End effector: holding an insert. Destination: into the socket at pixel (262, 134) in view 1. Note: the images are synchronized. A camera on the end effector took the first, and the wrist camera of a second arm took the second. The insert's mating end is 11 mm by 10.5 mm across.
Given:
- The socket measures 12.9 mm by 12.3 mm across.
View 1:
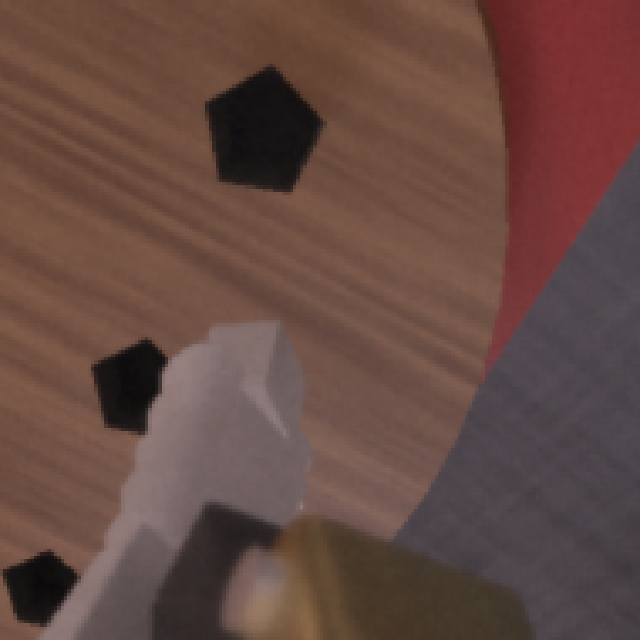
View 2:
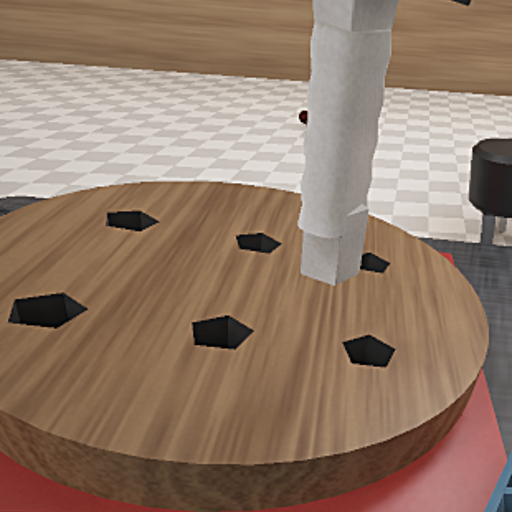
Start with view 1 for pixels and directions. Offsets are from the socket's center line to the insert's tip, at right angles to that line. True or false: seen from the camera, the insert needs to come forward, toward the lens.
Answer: True

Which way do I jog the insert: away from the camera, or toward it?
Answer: toward

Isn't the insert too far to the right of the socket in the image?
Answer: Yes

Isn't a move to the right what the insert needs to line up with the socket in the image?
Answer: No

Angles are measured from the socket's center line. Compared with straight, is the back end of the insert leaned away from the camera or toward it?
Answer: Away from the camera

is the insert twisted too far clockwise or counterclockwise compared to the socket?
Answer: clockwise

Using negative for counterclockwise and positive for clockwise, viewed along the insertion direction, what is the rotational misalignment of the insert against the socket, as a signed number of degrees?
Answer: +21°

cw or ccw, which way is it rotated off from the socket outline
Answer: cw
